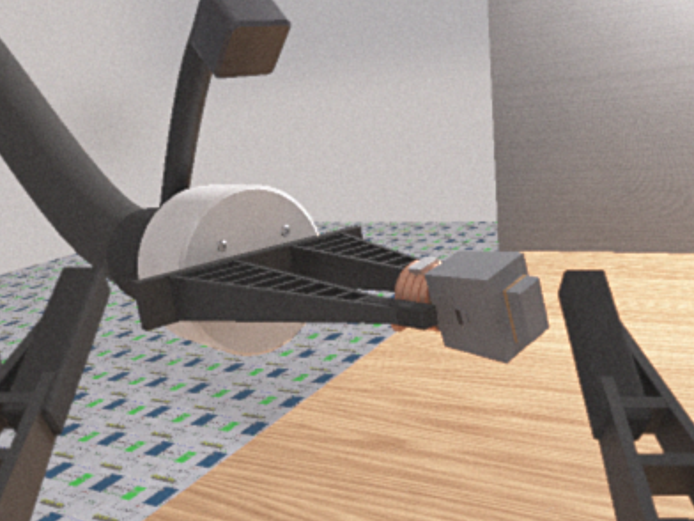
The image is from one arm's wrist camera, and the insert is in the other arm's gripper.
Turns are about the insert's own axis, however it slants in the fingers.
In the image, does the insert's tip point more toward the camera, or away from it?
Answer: toward

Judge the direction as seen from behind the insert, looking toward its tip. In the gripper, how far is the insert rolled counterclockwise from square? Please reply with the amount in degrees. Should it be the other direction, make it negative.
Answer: -13
